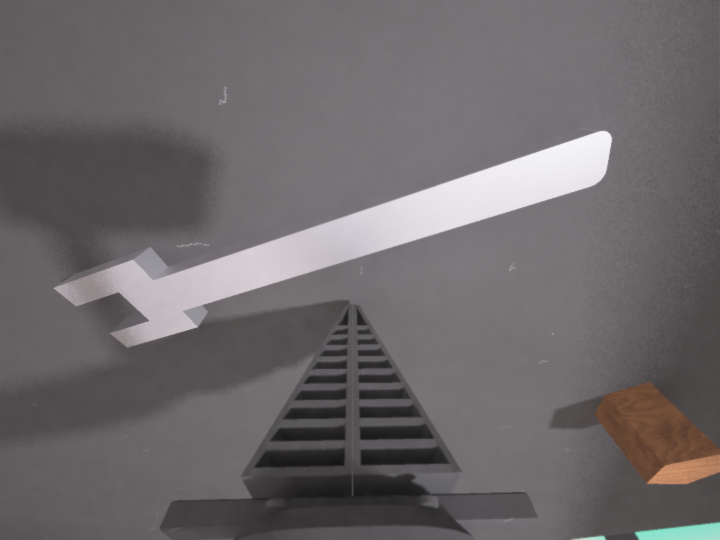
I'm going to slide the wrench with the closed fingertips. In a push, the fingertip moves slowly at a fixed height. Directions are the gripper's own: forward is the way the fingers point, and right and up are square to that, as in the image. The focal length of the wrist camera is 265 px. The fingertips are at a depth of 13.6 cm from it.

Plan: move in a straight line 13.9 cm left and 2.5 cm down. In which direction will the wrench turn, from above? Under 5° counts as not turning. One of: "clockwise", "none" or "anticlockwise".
none
